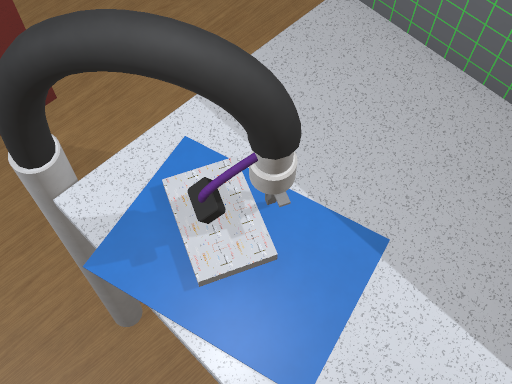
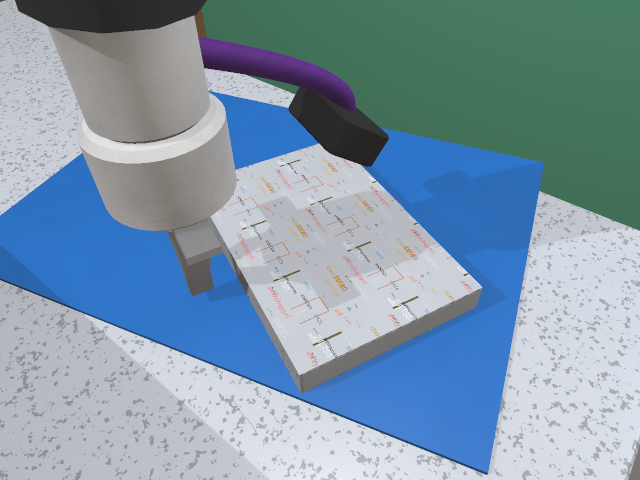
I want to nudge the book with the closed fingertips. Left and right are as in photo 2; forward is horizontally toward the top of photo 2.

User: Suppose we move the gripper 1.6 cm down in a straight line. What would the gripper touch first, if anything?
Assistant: The table
